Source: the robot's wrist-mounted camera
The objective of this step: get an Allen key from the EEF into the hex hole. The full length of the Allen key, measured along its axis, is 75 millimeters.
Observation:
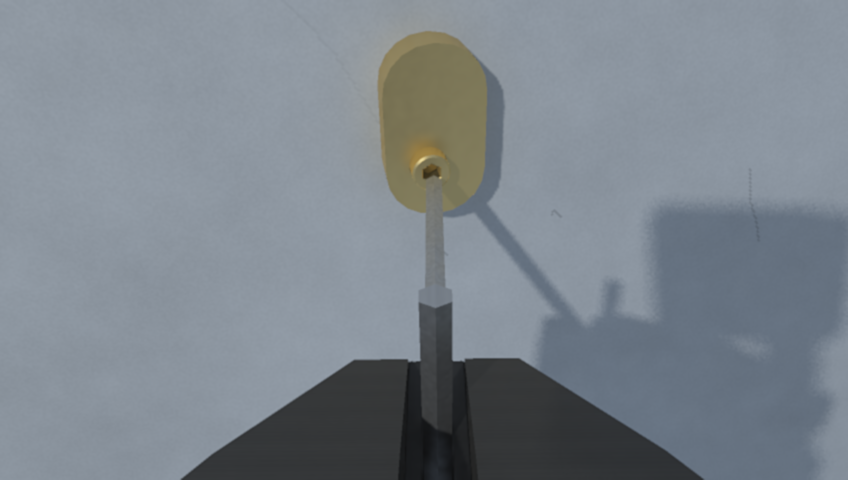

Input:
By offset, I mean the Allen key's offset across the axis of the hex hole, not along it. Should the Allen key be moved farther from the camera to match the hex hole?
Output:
No
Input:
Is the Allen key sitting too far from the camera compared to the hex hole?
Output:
Yes
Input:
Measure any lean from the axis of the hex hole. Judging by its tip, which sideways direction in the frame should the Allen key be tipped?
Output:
Left
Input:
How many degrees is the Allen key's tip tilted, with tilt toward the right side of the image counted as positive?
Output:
9°
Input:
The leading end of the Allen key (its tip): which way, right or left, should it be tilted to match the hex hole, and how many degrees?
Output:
Left, 9°
